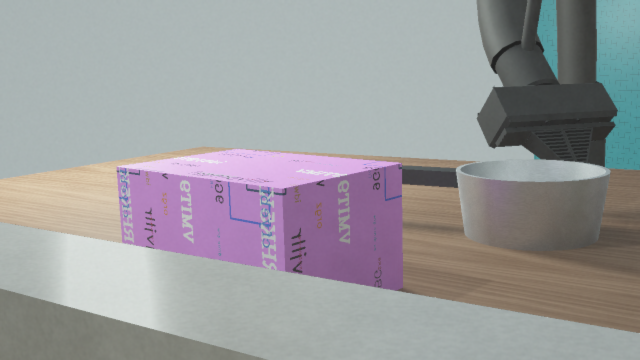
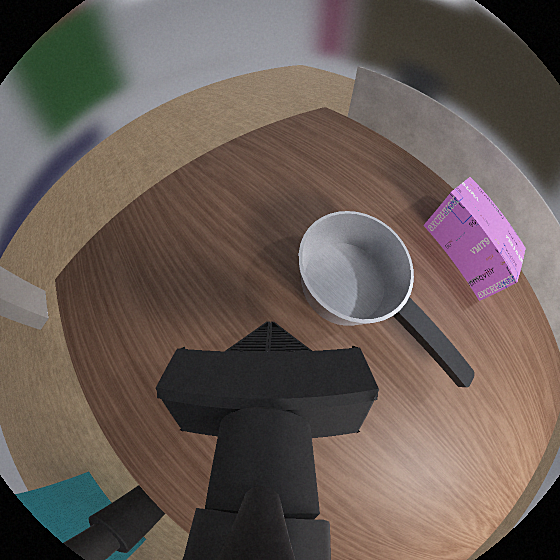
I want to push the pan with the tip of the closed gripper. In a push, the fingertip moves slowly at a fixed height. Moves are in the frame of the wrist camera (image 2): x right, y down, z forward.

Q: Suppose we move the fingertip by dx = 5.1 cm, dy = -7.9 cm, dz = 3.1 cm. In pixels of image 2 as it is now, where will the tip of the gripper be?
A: [318, 247]

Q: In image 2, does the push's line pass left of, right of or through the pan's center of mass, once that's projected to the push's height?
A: Left of it

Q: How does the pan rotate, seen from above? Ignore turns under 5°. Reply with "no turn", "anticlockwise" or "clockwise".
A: clockwise

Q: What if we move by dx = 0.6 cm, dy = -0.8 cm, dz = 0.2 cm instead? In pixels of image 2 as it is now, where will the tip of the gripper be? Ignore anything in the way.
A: [277, 317]

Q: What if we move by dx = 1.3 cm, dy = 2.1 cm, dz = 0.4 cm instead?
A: [284, 345]
